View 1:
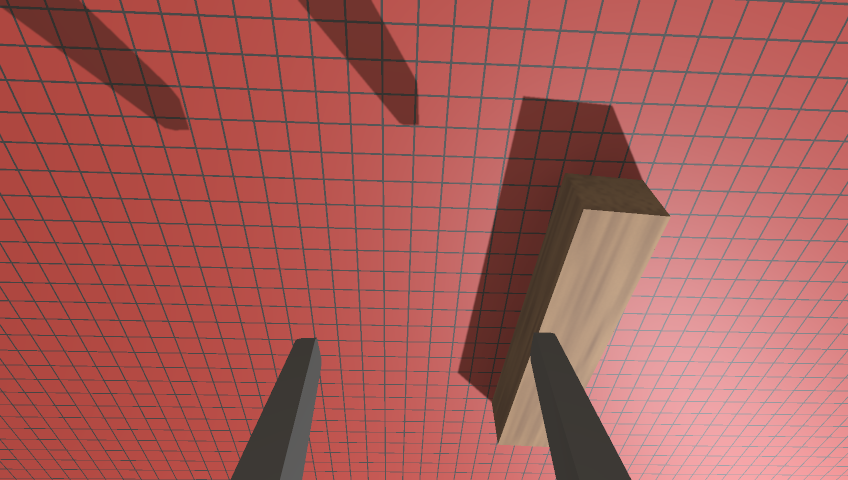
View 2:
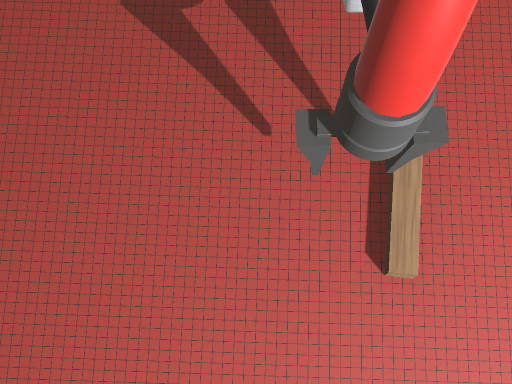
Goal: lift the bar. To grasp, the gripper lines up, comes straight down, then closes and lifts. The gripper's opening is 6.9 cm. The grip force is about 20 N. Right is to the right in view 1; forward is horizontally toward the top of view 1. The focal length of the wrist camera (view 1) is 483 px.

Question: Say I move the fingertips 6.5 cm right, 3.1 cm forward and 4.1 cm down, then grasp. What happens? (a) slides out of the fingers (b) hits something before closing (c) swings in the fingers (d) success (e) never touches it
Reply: d

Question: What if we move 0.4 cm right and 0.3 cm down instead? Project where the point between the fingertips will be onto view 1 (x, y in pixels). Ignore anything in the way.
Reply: (436, 339)

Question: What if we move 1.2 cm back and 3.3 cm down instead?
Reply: (423, 302)
